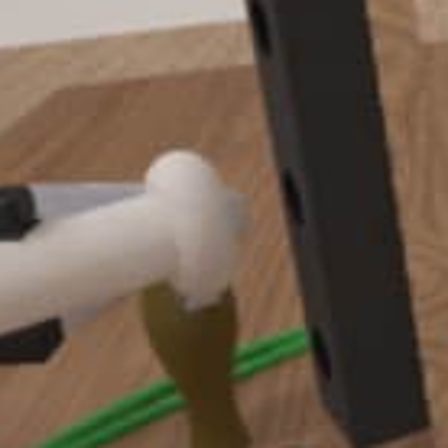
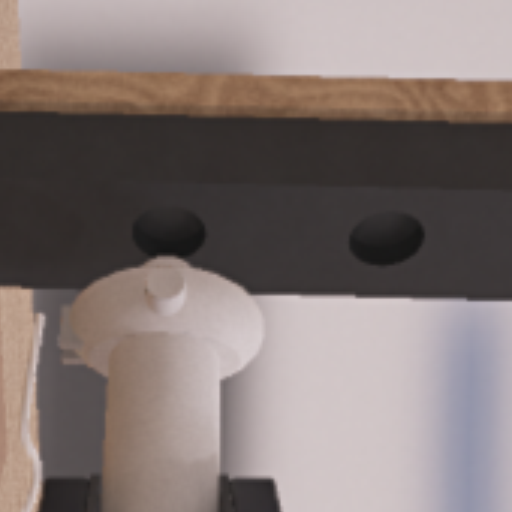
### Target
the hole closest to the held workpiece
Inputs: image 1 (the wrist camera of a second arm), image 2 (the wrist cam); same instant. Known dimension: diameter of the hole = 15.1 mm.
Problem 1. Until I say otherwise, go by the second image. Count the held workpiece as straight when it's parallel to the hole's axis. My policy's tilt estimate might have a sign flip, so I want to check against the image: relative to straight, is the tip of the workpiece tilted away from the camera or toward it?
The tip is tilted toward the camera.
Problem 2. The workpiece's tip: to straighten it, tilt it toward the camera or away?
Away, by 10°.
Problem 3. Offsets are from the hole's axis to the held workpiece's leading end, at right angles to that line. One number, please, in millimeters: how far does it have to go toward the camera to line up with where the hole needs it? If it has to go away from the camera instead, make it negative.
-2 mm
